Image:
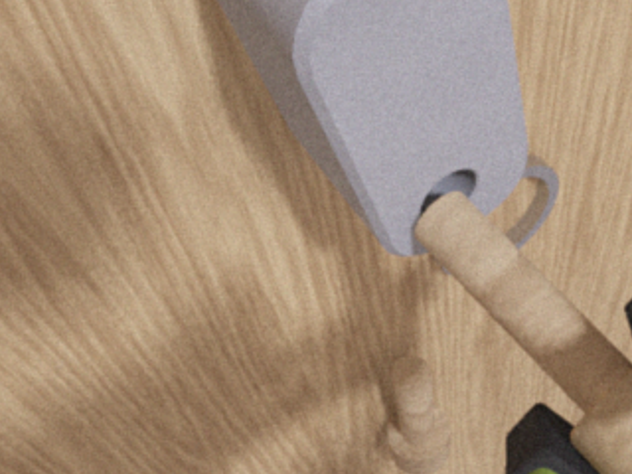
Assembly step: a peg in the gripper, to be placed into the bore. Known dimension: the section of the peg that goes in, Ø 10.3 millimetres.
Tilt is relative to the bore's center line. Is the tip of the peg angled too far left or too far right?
Too far left
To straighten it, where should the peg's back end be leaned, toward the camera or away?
It should be leaned toward the camera.
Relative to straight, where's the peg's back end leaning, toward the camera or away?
It's leaning away from the camera.
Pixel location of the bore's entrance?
(450, 197)
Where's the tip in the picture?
(439, 216)
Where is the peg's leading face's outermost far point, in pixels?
(448, 226)
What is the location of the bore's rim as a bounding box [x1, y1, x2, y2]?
[422, 170, 477, 222]
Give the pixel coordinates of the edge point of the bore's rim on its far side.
(460, 210)
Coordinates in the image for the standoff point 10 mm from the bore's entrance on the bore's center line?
(487, 240)
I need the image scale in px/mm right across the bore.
6.4
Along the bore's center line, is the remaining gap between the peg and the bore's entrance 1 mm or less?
Yes
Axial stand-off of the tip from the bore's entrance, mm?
0.8 mm
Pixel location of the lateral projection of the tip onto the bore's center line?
(453, 200)
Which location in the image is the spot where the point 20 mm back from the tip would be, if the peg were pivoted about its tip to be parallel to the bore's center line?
(515, 305)
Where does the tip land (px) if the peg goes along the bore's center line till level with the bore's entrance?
(437, 213)
